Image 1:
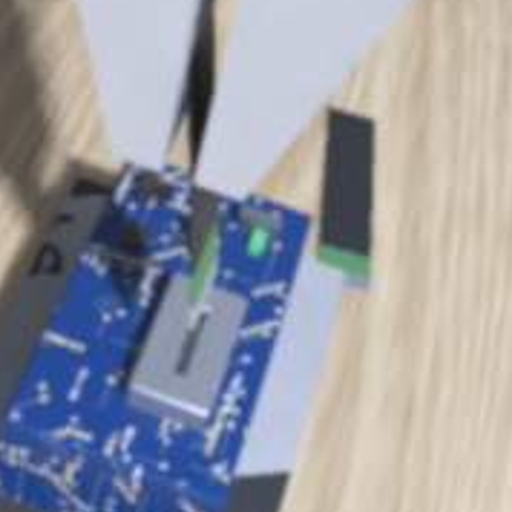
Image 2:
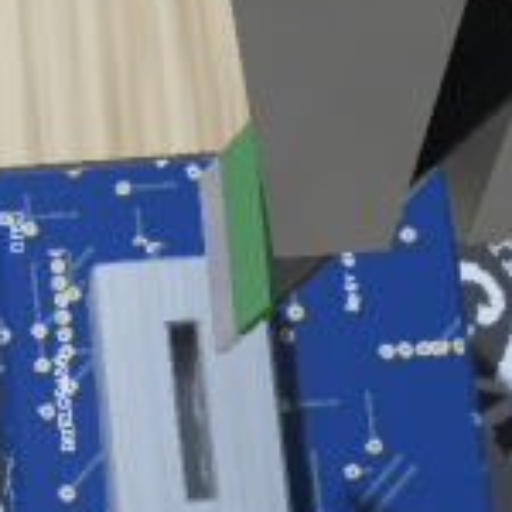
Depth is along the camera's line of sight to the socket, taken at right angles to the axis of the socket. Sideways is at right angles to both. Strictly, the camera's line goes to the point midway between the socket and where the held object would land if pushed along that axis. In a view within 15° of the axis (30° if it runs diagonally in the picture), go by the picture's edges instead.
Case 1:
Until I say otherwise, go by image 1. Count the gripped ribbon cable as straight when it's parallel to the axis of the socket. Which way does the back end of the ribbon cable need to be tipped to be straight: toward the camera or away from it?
The back end needs to be tipped toward the camera.
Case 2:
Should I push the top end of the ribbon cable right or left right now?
Right
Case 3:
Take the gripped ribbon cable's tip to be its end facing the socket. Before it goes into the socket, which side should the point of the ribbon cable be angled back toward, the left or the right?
It should be angled back toward the left.
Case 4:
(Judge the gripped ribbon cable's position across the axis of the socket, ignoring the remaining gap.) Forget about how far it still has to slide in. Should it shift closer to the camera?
No
